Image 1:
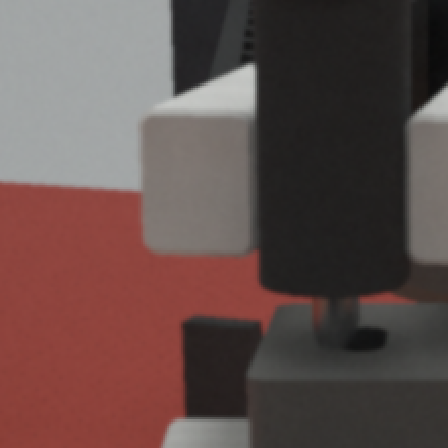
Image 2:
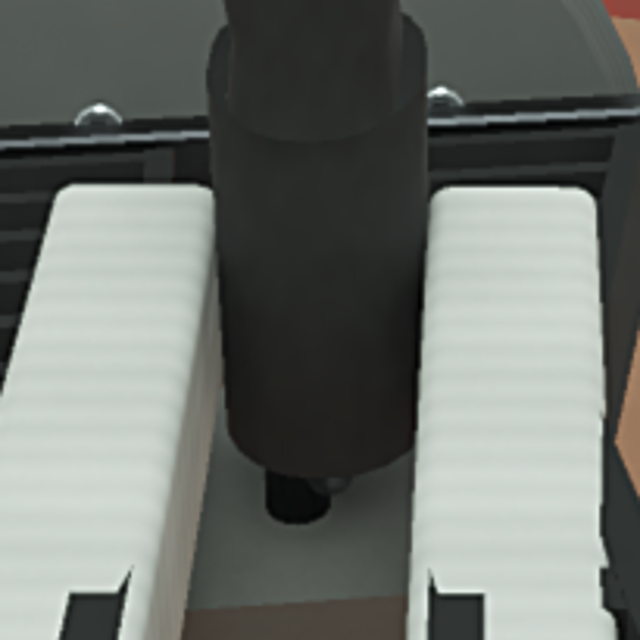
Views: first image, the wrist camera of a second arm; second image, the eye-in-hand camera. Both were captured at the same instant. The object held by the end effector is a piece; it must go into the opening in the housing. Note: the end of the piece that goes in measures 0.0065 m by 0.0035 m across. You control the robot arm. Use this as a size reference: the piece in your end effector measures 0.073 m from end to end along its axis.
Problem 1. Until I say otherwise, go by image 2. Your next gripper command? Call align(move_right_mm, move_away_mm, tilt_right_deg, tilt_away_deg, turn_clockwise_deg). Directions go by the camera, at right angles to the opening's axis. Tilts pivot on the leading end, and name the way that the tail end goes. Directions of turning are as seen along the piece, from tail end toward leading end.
align(-2.1, -1.3, 0, 2, -7)

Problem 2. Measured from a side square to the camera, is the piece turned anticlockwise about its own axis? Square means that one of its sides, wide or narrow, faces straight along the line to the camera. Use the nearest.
no
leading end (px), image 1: (336, 340)
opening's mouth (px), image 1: (363, 338)
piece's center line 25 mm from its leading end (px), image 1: (334, 42)
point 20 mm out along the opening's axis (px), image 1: (359, 105)
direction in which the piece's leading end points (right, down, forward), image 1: [-0.01, 0.98, 0.20]
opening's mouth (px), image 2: (297, 486)
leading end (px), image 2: (331, 468)
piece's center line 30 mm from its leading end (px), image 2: (317, 52)
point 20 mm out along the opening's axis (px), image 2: (288, 209)
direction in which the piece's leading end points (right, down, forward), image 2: [-0.01, 0.89, 0.46]
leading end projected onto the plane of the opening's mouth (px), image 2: (331, 471)
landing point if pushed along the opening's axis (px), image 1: (336, 343)

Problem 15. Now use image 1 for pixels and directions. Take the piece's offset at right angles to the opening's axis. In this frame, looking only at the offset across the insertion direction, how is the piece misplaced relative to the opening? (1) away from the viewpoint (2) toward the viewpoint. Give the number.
2
